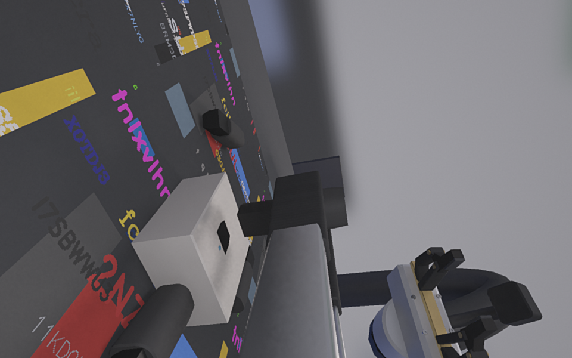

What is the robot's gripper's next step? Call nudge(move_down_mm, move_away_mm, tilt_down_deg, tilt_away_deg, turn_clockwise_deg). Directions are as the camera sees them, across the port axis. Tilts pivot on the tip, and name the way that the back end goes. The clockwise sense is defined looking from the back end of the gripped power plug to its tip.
nudge(6.4, 3.5, -1, 0, 2)
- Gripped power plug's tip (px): [242, 218]
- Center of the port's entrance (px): [224, 235]
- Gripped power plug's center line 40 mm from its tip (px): [333, 207]
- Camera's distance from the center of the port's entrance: 14.5 cm
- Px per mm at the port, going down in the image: 2.2
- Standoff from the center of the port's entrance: 10.8 mm
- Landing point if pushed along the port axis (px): [219, 221]
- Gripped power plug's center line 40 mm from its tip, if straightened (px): [333, 205]
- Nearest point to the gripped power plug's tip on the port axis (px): [246, 232]
